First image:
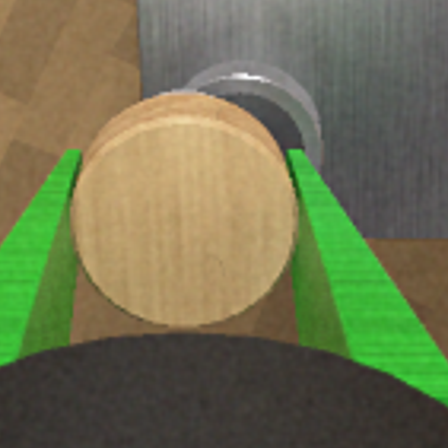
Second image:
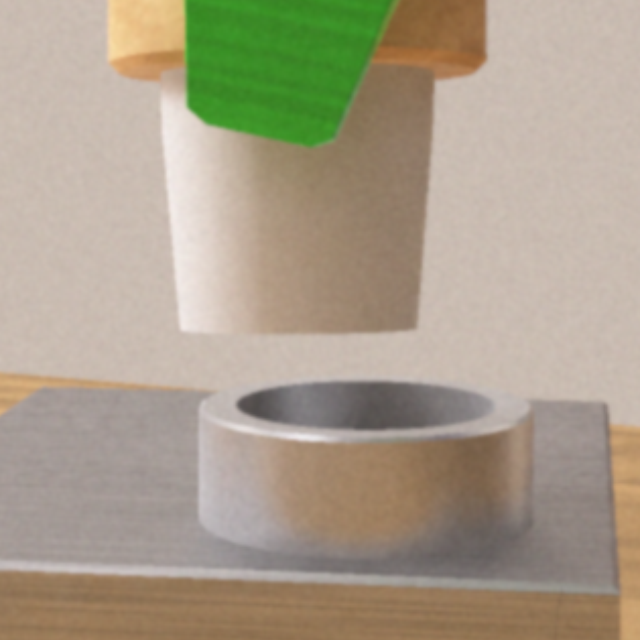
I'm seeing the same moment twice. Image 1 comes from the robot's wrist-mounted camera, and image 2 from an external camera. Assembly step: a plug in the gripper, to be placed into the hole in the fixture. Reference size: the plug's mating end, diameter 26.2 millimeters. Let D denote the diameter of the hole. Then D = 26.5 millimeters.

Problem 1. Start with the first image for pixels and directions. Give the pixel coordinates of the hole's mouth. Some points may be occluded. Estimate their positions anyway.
[241, 153]
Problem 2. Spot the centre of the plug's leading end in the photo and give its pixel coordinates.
[184, 144]
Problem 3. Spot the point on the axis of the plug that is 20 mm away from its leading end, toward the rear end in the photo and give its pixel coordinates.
[184, 182]
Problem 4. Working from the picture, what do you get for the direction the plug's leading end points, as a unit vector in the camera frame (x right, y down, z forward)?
[0.00, -0.24, 0.97]
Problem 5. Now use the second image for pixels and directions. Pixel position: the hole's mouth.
[365, 403]
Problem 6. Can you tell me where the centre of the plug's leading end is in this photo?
[299, 328]
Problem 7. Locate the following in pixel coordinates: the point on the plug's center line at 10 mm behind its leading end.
[298, 225]
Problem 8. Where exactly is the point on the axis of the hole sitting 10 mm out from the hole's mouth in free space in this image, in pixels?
[365, 306]
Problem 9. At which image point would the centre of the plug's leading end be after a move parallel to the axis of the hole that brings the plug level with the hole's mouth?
[299, 423]
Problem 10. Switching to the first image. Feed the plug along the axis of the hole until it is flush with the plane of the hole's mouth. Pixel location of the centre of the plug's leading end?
[188, 129]
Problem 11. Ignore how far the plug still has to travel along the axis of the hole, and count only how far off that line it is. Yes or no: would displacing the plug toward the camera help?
No
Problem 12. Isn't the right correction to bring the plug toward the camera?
No
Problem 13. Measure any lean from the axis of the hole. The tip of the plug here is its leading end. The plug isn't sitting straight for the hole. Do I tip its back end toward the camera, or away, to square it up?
Away
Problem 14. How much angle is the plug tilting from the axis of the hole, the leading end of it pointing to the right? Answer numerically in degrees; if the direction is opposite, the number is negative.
-6
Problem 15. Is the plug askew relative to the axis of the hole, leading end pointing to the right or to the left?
left
